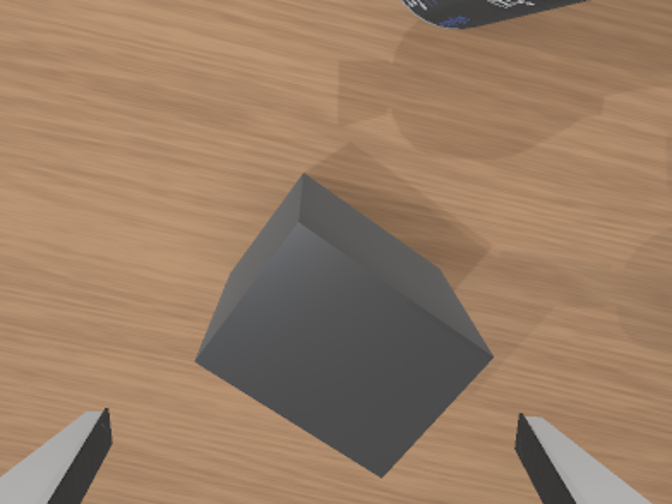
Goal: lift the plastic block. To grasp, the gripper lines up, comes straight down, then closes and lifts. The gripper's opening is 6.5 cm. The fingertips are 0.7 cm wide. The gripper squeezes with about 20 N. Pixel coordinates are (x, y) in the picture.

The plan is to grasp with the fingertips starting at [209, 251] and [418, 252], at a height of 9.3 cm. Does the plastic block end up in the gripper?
No
